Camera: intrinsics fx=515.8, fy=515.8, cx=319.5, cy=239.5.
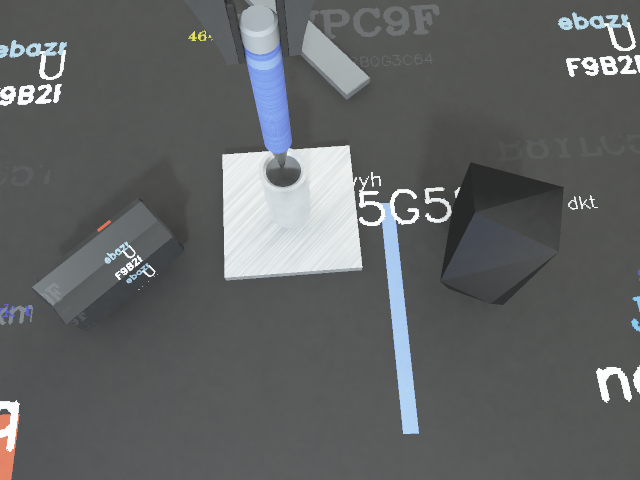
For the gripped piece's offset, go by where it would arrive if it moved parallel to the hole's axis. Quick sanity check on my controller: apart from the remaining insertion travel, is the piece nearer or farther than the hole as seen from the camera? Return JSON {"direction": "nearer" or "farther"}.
{"direction": "nearer"}
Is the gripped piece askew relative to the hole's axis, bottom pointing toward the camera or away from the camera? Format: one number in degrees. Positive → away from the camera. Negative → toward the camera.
0.0
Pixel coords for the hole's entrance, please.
x=283, y=169
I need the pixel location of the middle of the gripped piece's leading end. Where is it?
x=282, y=167
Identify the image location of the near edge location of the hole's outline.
x=285, y=185
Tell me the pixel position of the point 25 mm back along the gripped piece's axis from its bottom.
x=277, y=139
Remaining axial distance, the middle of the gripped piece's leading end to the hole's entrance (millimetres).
10.6 mm
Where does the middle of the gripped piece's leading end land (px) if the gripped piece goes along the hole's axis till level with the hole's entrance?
x=284, y=177
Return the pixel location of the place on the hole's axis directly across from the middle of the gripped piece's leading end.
x=281, y=159
